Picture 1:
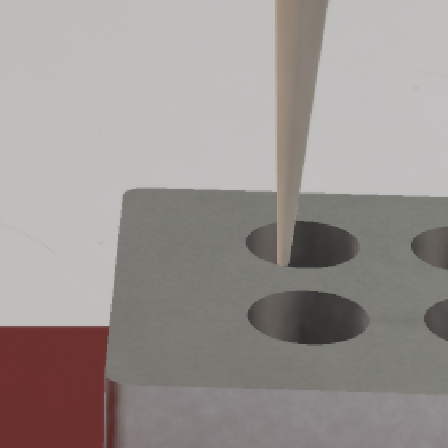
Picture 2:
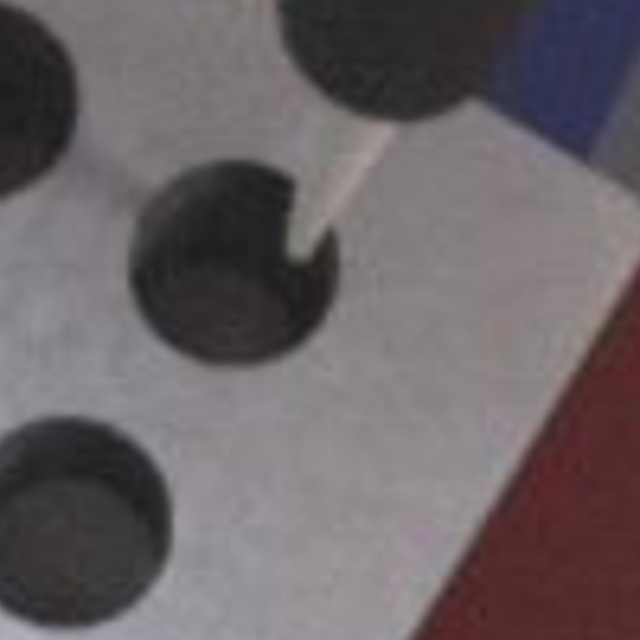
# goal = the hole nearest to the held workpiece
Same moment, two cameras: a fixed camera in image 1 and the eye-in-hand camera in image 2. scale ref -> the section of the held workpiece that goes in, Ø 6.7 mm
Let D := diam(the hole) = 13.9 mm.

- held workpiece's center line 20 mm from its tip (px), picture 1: (294, 103)
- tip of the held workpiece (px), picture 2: (297, 248)
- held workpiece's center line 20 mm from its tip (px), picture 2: (339, 146)
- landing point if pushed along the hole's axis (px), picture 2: (289, 269)
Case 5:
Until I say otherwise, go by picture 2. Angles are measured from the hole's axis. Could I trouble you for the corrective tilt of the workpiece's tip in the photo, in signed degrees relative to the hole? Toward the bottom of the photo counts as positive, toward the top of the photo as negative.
-6°
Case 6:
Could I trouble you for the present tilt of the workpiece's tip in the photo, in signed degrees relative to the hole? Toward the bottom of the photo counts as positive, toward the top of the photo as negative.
+6°
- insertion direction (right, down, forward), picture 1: [-0.03, 0.93, 0.36]
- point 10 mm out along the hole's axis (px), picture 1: (312, 236)
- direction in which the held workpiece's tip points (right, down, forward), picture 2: [-0.05, 0.45, 0.89]
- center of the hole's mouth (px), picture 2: (234, 263)
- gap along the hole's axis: 7.4 mm
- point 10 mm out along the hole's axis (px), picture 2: (242, 234)
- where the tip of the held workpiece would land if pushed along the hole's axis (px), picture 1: (280, 322)
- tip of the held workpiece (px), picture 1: (282, 262)
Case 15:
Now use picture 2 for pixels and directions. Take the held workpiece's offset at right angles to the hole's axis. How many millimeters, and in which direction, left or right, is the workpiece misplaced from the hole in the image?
3.6 mm, right
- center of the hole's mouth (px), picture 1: (308, 317)
